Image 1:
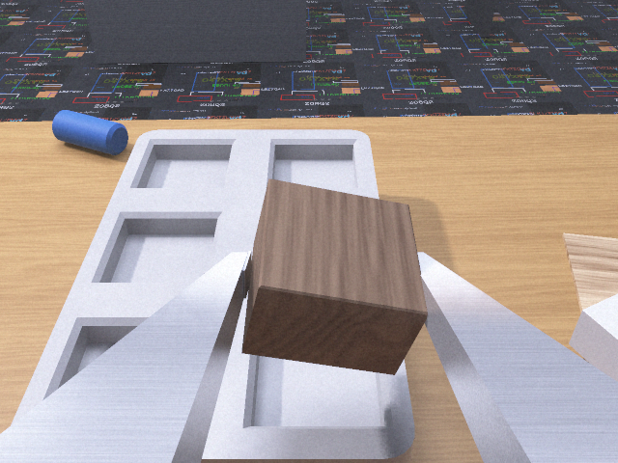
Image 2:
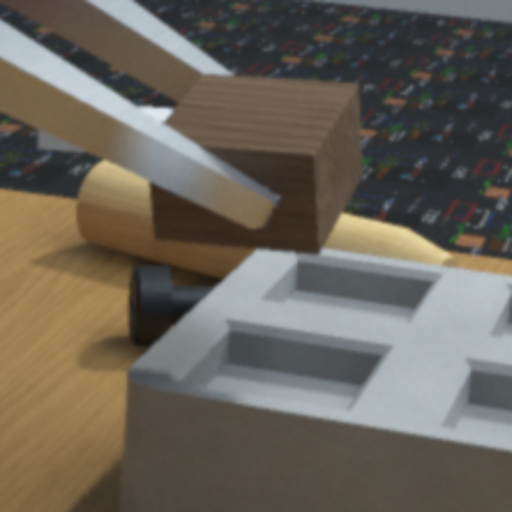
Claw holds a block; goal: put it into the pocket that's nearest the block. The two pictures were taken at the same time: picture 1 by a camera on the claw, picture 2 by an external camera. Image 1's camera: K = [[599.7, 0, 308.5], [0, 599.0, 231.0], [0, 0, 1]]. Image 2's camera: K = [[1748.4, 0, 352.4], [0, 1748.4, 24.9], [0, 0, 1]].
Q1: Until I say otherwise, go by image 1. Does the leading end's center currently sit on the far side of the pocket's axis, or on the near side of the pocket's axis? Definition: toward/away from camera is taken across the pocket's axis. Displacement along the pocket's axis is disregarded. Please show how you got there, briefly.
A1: Image 1: leading end at [318, 305], pocket at [317, 368]
Image 2: leading end at [261, 208], pocket at [283, 361]
Let g be the gap along the axis, d the offset away from image 1's camera, and s the offset to the right in image 1
s ≈ 0.2 mm
In image 1 it looks 16.0 mm out along the axis: 0.62 g + 0.78 d = 16.0
In image 2 it looks 33.6 mm out along the axis: 0.93 g - 0.1 d - 0.35 s = 33.6
Solving: g = 35.4 mm, d = -7.6 mm
=> Near side
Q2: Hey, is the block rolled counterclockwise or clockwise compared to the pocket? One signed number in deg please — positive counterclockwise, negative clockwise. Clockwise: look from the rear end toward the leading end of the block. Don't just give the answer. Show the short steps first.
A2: Across its leading end, its midline runs from [249, 294] to [385, 316]
Matched to the pocket, that would run from [249, 294] to [385, 316]
So it's rolled about 0°
=> 0
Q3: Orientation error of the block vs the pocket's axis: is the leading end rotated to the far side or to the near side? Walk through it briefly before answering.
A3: Leading end at [318, 305]
20 mm back along its center line: [338, 252]
If it were straight, that would be at [319, 247]
The difference has a component of 3.0 px to the near side
At about 2.7 px/mm, that's 3.0 / 2.7 = 1.1 mm
Its rear end leans asin(1.1 / 20) = 3° that way, so its leading end points to the far side
=> Far side
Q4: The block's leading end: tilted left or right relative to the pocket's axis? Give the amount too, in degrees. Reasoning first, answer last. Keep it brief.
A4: Leading end at [318, 305]
20 mm back along its center line: [338, 252]
If it were straight, that would be at [319, 247]
The difference has a component of 18.9 px right
At about 4.17 px/mm, that's 18.9 / 4.17 = 4.5 mm
Its rear end leans asin(4.5 / 20) = 13° that way, so its leading end points left
=> 13° left
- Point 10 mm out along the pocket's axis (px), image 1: [317, 346]
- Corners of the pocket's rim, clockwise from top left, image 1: [259, 321], [374, 321], [385, 422], [250, 422]
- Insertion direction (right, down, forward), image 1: [0.00, 0.78, 0.63]
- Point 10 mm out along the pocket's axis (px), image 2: [286, 320]
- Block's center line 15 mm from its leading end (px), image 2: [257, 148]
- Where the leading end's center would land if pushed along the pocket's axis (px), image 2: [251, 356]
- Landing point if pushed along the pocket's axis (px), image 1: [317, 388]
